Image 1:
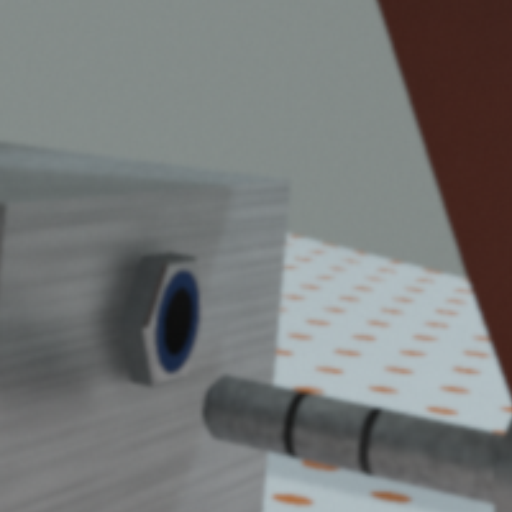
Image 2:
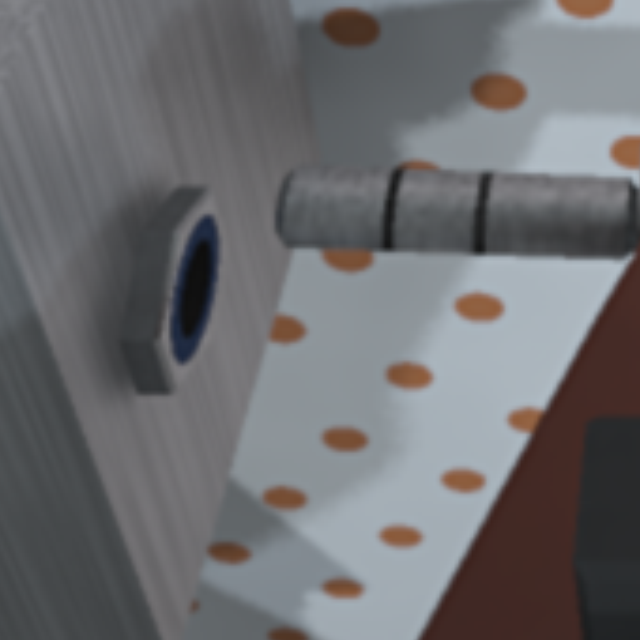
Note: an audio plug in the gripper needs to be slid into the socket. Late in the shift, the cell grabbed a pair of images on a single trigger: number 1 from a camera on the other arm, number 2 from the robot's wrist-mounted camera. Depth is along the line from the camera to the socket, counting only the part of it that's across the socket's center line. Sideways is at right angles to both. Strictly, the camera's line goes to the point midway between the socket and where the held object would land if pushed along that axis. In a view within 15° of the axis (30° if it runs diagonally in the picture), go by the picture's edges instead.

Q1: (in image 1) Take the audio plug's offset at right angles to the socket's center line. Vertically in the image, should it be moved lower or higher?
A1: Higher
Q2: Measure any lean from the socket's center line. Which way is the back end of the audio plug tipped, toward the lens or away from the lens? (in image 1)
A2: Toward the lens
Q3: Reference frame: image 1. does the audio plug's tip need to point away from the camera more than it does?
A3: no
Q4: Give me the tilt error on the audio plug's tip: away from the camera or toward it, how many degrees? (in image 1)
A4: Away from the camera, 2.8°
